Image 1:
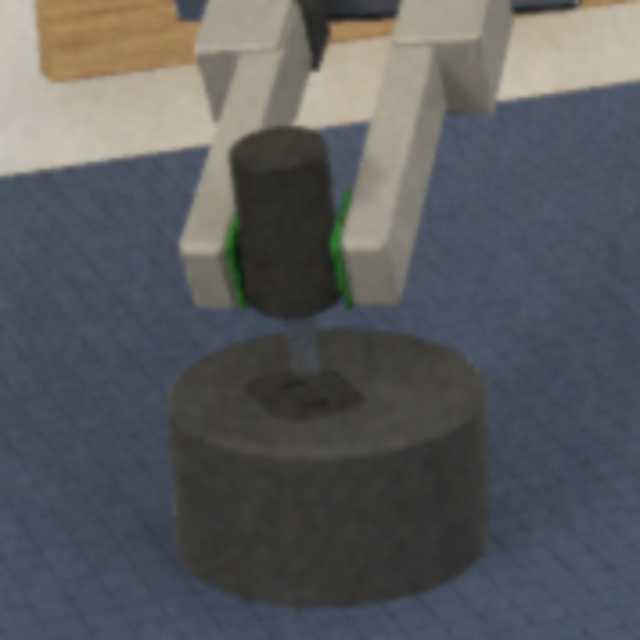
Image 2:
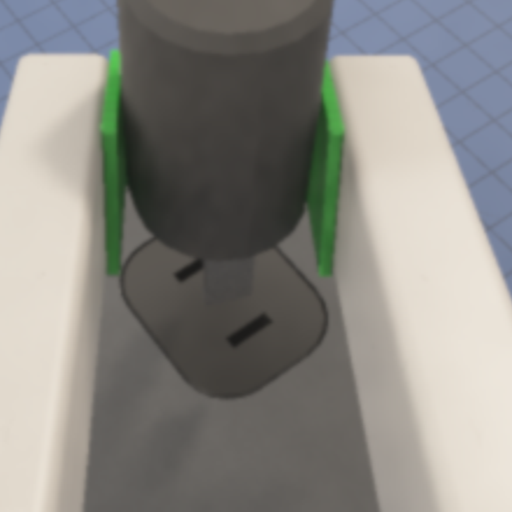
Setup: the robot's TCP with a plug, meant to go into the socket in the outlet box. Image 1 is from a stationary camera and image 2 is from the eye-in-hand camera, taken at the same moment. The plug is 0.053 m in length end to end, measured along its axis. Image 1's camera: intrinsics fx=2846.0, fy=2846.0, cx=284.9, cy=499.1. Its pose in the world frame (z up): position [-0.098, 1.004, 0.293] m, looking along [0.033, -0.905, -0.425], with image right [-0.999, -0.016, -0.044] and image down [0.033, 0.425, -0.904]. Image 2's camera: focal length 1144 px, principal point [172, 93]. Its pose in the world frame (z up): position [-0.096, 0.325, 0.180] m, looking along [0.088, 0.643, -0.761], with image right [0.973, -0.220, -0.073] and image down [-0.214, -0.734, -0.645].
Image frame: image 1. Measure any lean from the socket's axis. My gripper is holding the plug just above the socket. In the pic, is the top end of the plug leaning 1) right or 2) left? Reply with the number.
2

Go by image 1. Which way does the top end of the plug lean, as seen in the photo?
Left

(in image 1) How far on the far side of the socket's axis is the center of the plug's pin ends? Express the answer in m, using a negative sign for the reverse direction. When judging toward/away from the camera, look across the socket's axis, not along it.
-0.0014

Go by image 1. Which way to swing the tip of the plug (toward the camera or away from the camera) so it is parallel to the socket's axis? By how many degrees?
toward, 2°

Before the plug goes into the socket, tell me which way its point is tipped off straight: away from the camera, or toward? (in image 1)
Away

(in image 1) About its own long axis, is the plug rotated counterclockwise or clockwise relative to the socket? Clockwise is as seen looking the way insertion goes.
clockwise

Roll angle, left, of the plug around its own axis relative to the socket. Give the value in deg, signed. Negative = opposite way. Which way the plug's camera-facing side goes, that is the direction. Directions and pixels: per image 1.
18

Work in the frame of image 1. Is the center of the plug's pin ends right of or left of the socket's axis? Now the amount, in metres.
right, 0.0006 m

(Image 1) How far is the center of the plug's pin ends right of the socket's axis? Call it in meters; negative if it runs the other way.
0.0006

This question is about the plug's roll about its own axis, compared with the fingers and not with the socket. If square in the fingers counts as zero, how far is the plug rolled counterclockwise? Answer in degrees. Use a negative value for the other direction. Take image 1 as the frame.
17
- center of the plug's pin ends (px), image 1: [305, 363]
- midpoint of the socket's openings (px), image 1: [304, 393]
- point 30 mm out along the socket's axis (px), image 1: [299, 270]
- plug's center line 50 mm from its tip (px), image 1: [278, 156]
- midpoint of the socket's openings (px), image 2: [221, 297]
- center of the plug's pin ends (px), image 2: [212, 259]
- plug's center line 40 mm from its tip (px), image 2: [221, 50]
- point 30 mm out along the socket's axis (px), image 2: [211, 170]
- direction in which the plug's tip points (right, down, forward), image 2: [0.00, 0.68, 0.73]
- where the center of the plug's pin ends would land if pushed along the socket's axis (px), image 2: [215, 289]
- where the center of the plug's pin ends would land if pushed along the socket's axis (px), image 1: [307, 396]

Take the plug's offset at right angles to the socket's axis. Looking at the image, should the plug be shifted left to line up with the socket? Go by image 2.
No
